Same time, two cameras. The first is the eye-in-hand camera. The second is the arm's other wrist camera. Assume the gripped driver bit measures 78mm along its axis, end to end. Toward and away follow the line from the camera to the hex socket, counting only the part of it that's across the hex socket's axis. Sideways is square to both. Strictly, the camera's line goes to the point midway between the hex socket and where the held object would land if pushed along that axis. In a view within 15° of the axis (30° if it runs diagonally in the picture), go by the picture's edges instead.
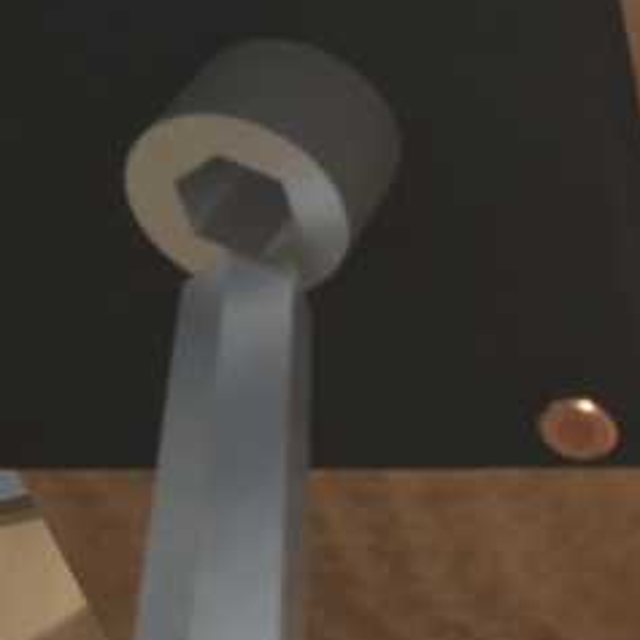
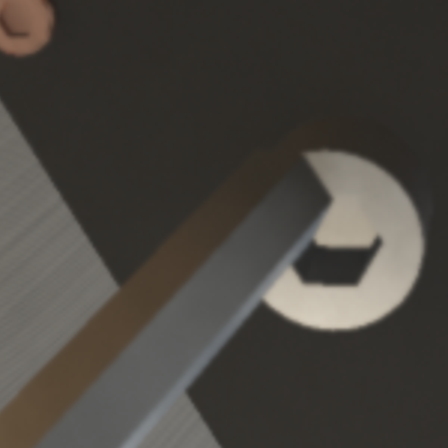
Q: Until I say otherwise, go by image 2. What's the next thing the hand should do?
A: Tilt the gripped driver bit's rear end 11° right and 18° toward the camera, pivoting on its tip. Shift the gripped driver bit 0.004 m right and 0.003 m away from the camera. Then slide it straight in.
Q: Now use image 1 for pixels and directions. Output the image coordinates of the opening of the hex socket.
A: [238, 208]
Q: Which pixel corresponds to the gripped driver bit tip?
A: [248, 294]
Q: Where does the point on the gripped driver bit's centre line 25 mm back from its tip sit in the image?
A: [227, 561]
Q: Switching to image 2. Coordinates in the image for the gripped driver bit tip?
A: [287, 190]
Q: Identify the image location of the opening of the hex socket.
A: [328, 241]
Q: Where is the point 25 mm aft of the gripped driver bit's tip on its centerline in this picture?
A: [102, 393]
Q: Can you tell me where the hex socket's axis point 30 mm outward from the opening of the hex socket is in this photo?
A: [260, 424]
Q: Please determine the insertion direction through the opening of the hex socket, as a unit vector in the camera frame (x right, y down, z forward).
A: [0.23, -0.18, 0.96]
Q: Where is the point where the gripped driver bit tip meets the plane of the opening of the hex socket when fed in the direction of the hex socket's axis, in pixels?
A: [292, 181]
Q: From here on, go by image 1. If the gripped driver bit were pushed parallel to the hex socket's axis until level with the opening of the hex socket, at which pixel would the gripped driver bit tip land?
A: [262, 275]
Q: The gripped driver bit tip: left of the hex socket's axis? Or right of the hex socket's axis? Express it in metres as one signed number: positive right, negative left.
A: 0.003
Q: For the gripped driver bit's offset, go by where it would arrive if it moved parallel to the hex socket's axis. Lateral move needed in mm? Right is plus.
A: -3 mm
